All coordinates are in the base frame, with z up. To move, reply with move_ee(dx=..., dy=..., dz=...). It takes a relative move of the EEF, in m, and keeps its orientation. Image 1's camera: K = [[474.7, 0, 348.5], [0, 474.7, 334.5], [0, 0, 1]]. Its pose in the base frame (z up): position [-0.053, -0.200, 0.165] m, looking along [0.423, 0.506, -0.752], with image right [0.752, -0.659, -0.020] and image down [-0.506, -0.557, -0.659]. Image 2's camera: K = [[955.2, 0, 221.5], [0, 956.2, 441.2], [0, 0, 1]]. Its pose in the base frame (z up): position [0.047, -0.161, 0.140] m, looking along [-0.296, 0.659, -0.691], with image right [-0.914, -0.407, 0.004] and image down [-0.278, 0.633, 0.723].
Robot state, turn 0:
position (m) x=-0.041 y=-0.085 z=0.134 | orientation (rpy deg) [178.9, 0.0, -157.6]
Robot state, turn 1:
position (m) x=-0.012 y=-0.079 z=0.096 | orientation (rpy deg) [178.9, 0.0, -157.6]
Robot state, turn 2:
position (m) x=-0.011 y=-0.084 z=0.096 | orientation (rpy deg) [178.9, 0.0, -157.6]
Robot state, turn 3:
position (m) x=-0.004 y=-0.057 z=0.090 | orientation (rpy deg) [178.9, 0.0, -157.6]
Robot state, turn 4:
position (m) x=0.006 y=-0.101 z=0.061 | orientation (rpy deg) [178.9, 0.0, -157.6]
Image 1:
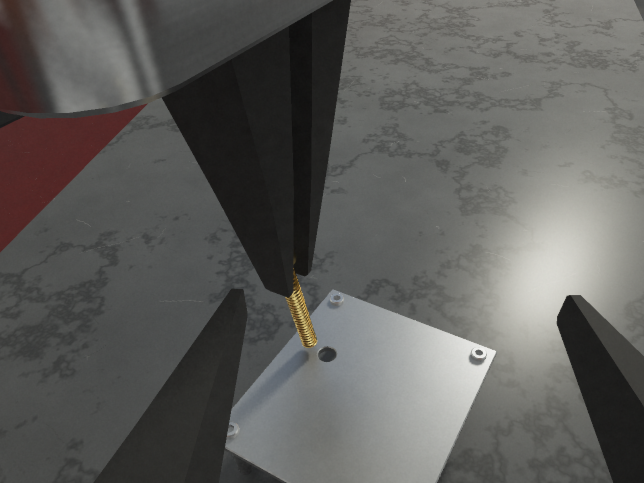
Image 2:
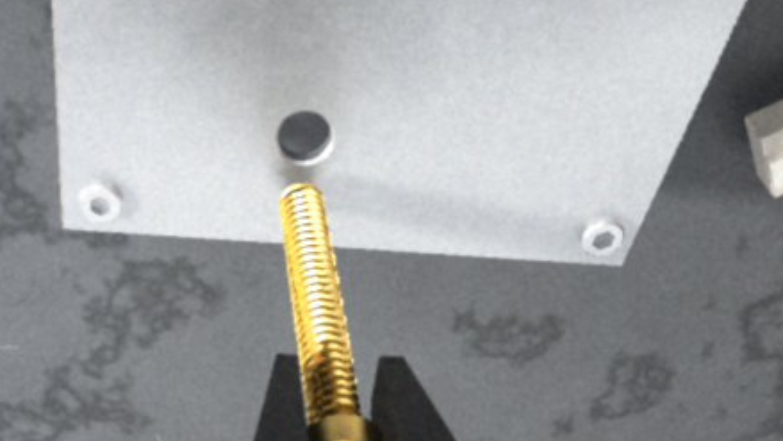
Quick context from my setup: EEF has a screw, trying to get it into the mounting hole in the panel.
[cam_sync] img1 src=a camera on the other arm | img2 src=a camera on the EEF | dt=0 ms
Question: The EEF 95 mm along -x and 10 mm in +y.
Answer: move_ee(dx=-0.095, dy=0.010, dz=0.000)
